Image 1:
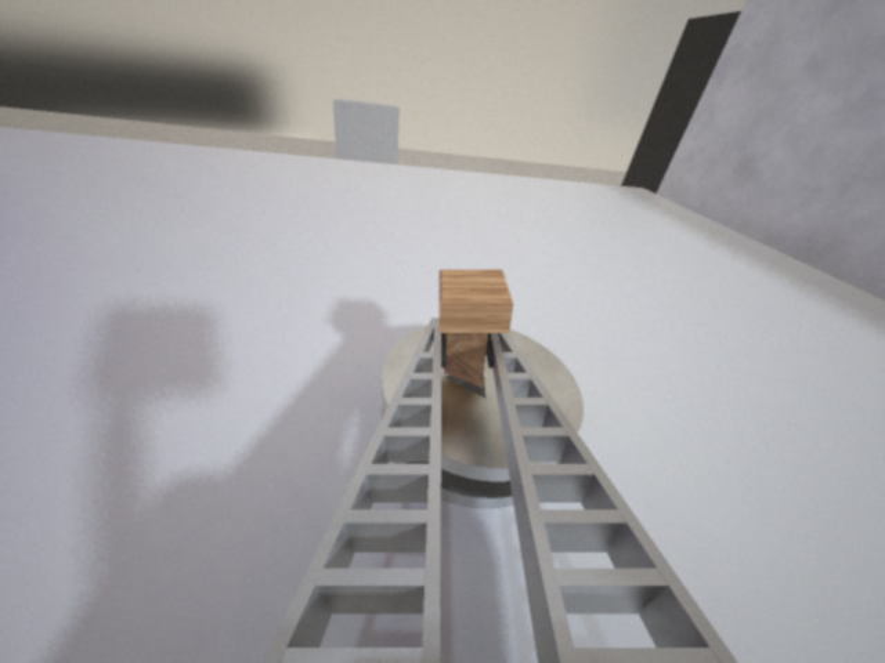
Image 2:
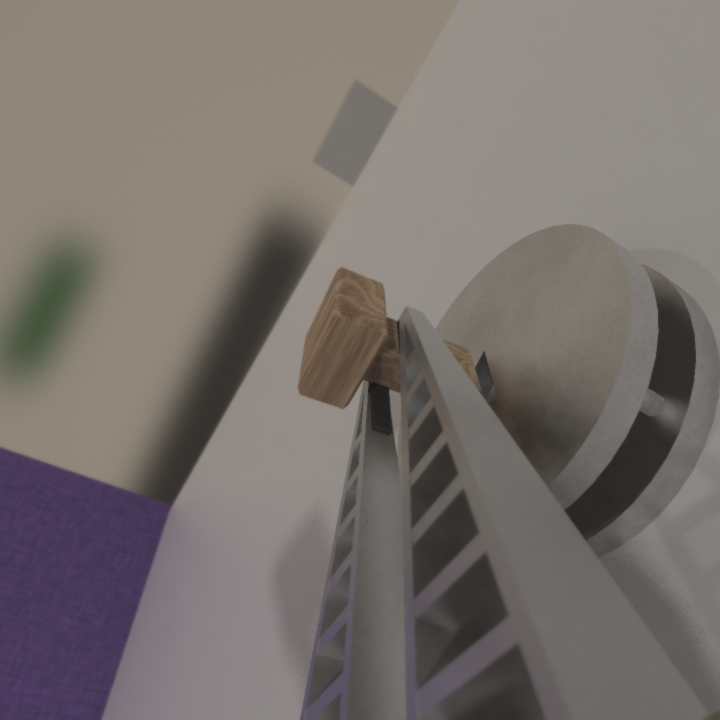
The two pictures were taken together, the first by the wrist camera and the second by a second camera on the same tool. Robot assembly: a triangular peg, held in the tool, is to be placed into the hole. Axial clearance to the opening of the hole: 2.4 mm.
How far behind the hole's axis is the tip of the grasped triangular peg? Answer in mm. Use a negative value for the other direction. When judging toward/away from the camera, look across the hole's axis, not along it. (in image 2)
2
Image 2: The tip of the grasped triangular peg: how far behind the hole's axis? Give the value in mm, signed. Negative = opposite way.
2
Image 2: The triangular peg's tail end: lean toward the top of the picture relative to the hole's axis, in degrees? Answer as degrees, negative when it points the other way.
-6
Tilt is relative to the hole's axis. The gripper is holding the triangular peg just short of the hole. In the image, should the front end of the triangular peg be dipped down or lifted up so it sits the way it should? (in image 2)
down
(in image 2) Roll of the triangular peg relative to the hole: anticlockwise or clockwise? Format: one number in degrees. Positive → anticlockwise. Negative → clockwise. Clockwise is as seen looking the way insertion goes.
2
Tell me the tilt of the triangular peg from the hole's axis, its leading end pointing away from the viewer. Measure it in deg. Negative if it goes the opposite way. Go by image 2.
-3
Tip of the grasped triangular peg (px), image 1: [468, 372]
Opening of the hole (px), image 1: [471, 380]
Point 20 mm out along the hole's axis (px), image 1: [479, 343]
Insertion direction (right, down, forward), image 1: [-0.12, 0.80, 0.59]
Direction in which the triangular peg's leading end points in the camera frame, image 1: [0.00, 0.81, 0.59]
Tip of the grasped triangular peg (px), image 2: [464, 383]
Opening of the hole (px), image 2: [476, 387]
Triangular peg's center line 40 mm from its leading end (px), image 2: [329, 332]
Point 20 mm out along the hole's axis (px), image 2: [416, 356]
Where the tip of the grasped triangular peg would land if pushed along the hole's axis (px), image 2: [471, 386]
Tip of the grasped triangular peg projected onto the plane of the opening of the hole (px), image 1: [467, 376]
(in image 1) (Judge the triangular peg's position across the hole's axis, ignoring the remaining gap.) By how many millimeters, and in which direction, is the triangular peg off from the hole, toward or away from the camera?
2 mm away from the camera
